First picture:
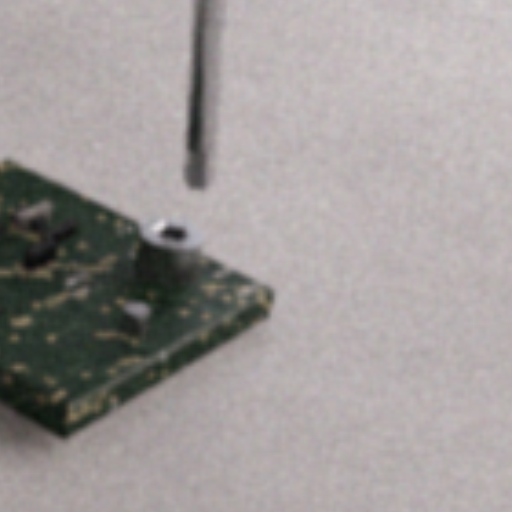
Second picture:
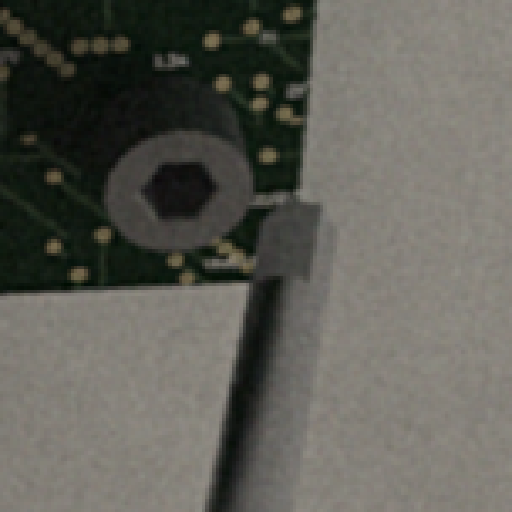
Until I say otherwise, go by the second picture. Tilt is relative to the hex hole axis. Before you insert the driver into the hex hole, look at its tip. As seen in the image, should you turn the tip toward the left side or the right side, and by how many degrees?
The left side, 17 degrees

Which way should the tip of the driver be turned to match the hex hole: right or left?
Left

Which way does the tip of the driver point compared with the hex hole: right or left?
Right

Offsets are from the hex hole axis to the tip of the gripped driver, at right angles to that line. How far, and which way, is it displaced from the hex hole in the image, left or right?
9 mm right

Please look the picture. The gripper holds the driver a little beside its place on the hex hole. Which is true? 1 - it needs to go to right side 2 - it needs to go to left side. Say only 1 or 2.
2
